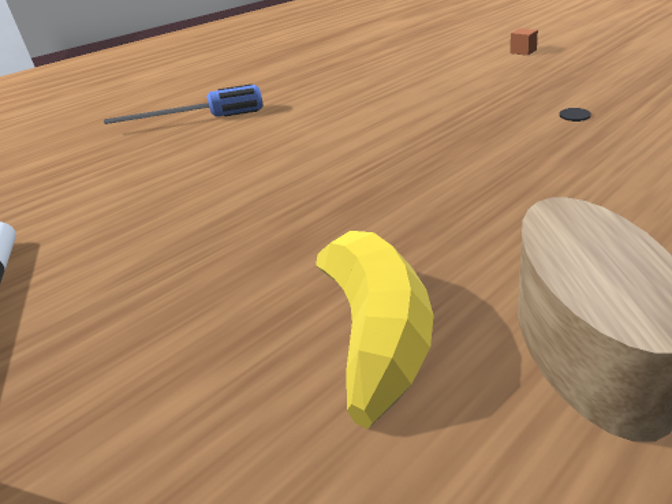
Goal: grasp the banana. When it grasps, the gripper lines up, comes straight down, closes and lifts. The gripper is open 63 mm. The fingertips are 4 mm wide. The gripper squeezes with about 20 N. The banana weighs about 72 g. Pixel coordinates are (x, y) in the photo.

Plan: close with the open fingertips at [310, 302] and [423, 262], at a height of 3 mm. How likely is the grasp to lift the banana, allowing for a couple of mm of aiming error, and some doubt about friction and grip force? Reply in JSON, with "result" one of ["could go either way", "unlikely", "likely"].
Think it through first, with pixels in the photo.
Way in: clear.
The fingers overlap it by 27 mm from their tips.
Width at the pads: 33 mm
Once gripped, the pads press on it head-on.
Weight: about 72 g
Center of mass: [377, 301], 31 mm horizontally from the middle of where it's gripped
The pads can hold that.
Answer: {"result": "likely"}
